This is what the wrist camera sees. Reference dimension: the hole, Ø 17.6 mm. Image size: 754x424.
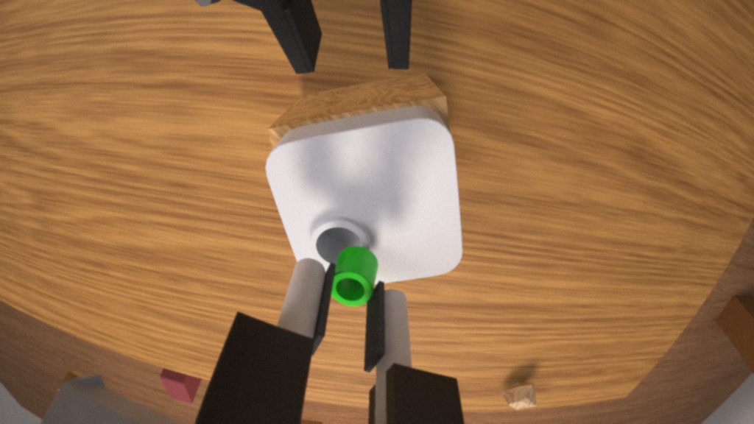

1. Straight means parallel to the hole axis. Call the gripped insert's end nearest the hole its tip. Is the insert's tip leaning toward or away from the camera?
It's leaning away from the camera.

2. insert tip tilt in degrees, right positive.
7

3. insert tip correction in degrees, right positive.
-7

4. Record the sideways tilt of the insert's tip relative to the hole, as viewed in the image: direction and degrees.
Right, 7°

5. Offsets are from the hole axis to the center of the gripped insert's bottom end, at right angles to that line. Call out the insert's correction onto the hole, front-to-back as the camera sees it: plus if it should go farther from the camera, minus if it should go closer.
-5 mm

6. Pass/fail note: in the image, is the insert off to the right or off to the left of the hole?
Off to the right
